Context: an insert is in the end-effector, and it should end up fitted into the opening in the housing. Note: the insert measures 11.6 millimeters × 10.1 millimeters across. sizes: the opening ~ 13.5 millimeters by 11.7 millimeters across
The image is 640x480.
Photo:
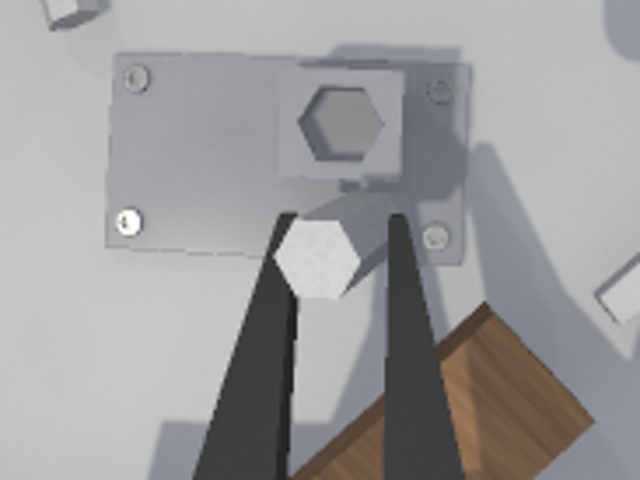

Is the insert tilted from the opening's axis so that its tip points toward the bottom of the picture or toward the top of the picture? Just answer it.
up

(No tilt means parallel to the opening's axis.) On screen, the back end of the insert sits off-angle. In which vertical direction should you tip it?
Up

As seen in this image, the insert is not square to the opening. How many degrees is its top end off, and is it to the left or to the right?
13 degrees, to the left

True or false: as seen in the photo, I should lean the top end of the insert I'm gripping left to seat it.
False

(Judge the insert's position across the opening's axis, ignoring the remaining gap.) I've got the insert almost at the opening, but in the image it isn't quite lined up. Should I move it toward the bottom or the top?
top

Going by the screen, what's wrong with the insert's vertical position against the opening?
It's low

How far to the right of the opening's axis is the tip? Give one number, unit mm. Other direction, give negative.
5
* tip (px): (369, 224)
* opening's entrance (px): (340, 123)
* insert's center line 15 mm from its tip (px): (341, 242)
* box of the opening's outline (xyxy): [299, 85, 381, 162]
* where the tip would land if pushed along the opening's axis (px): (369, 224)
